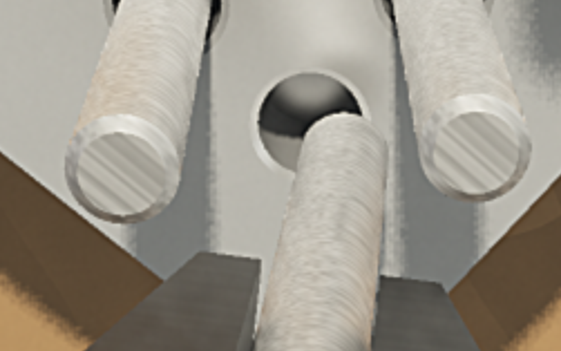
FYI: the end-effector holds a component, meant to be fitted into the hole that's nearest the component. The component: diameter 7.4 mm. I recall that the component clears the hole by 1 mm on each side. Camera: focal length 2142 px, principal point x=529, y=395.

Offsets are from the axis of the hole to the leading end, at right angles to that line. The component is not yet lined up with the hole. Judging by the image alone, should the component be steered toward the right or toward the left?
Toward the left

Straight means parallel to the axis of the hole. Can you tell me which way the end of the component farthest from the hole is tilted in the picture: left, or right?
Left
